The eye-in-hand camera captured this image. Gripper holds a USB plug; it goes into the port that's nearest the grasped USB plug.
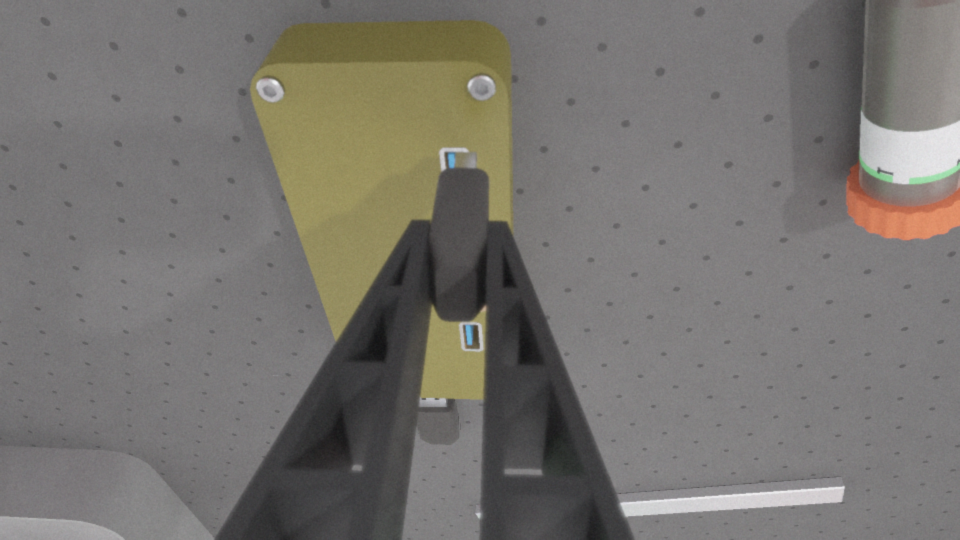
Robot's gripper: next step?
Tilt the USB plug's back end 10° further from the camera, pivoting on its tip. Roll it 3° anticlockwise, as seen from its back end. Move the USB plug 2.5 mm to the left and 10.5 mm further from the camera. Then slide it straight in.
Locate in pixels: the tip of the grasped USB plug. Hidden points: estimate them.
(466, 177)
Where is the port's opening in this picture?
(456, 172)
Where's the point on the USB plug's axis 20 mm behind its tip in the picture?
(462, 227)
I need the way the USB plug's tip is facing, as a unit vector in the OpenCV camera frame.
[0.02, -0.59, 0.81]
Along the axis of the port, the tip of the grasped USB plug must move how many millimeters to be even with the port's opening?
14.7 mm
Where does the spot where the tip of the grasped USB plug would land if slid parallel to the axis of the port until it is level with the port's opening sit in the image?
(471, 137)
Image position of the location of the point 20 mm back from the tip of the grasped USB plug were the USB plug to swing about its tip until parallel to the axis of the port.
(458, 241)
